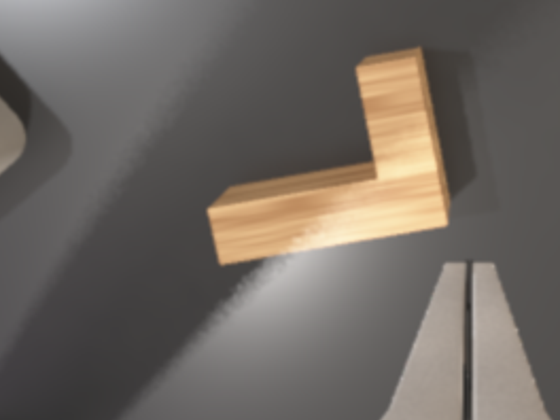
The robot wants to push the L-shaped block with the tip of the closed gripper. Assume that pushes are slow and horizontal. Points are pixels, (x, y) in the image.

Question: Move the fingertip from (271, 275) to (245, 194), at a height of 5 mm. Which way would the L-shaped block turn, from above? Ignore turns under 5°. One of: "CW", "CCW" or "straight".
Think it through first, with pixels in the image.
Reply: In the image, it goes mostly up.
The center of mass is at (355, 174). Projected to the push's height, it's at (359, 168).
The push's line passes left of the center of mass.
Pushing up, left of the center of mass, turns it clockwise.
Answer: CW
